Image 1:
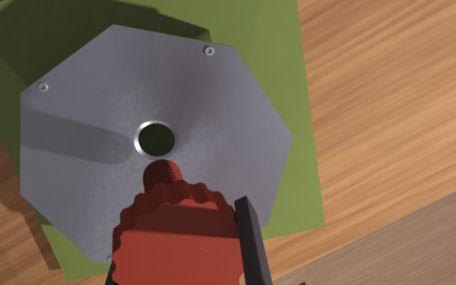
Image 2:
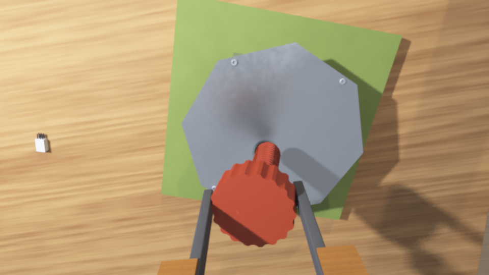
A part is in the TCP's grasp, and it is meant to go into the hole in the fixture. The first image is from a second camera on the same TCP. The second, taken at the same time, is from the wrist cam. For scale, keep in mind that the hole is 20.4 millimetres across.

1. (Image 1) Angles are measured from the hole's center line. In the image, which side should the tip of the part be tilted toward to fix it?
Right
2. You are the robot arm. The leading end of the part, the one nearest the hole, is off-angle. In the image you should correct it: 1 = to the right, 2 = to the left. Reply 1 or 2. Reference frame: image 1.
1
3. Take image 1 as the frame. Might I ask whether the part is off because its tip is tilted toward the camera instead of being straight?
No
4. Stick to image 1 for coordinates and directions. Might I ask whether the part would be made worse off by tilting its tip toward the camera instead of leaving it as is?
No
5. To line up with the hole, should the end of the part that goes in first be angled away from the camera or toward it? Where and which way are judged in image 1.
toward
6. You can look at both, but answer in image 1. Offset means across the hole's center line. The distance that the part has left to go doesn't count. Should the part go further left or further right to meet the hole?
left
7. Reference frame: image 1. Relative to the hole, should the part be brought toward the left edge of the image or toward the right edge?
It should be brought toward the left edge.
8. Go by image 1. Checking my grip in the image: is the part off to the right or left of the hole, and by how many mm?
Right, 6.0 mm
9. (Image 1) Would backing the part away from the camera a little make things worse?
Yes
